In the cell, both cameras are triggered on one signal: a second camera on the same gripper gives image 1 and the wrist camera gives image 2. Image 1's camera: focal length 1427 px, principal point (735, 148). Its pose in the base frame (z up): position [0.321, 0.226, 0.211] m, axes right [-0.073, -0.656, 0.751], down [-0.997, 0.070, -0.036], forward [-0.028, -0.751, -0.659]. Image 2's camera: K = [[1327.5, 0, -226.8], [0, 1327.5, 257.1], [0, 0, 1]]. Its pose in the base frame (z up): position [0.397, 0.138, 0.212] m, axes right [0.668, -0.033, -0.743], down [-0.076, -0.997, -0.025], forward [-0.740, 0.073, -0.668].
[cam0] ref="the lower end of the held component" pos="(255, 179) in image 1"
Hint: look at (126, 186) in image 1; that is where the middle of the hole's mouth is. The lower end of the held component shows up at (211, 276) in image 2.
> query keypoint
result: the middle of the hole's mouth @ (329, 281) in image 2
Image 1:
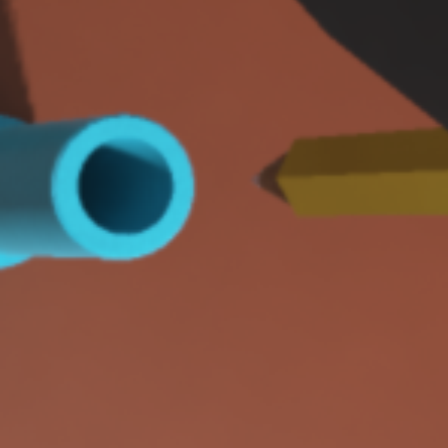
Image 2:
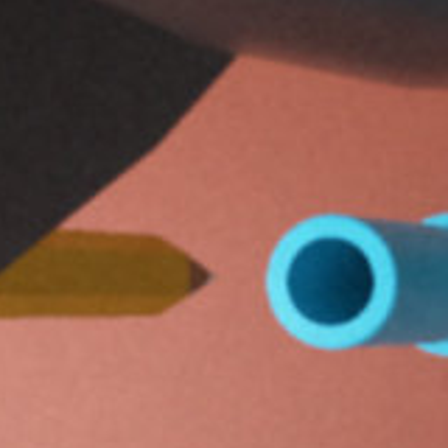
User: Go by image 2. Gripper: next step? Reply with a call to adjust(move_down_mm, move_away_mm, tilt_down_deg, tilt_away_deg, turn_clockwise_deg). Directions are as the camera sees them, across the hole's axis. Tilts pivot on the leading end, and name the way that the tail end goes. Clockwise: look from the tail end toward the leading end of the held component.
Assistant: adjust(0.1, 0.1, 0, 0, 0)
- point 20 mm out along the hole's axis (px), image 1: (211, 182)
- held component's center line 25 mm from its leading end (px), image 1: (394, 173)
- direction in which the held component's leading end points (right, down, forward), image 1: [-0.75, 0.04, 0.66]
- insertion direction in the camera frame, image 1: [-0.75, 0.04, 0.66]
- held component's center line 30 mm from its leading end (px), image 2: (56, 273)
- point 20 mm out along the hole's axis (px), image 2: (252, 279)
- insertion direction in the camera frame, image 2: [0.74, 0.02, 0.67]
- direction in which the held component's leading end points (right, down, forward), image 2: [0.74, 0.02, 0.67]
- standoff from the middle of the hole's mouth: 29.6 mm
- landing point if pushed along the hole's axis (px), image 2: (330, 280)
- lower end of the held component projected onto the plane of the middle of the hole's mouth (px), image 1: (125, 184)
